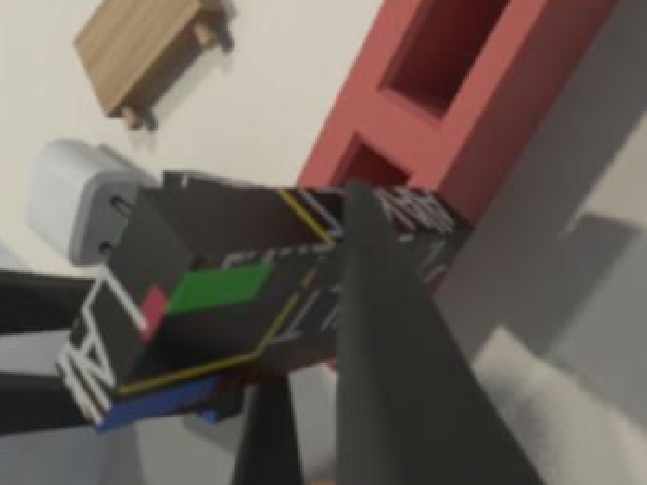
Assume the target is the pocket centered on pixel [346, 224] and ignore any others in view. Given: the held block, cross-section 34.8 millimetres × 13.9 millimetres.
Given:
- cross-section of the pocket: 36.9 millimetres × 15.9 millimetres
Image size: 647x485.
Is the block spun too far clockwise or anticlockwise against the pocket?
clockwise
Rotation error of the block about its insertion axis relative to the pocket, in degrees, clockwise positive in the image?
+6
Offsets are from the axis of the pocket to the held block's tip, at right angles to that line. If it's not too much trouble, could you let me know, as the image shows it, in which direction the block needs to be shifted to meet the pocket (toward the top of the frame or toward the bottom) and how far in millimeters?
Toward the top of the frame, 12.1 mm
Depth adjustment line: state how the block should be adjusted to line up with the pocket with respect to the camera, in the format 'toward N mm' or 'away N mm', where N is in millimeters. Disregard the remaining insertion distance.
away 16.3 mm
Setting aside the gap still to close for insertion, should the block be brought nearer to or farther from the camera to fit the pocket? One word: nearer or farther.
farther
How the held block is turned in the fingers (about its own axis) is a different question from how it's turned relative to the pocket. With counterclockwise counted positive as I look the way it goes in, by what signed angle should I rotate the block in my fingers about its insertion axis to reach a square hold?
6°
